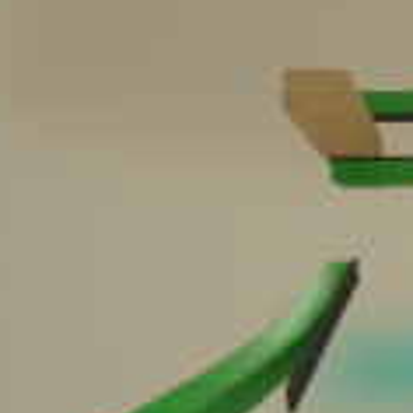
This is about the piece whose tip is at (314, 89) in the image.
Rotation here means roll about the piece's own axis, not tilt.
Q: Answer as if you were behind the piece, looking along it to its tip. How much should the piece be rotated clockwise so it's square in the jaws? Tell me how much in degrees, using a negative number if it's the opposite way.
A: +4.2
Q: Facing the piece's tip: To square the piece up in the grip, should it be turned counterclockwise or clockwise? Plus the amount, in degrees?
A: Counterclockwise, 4.2°
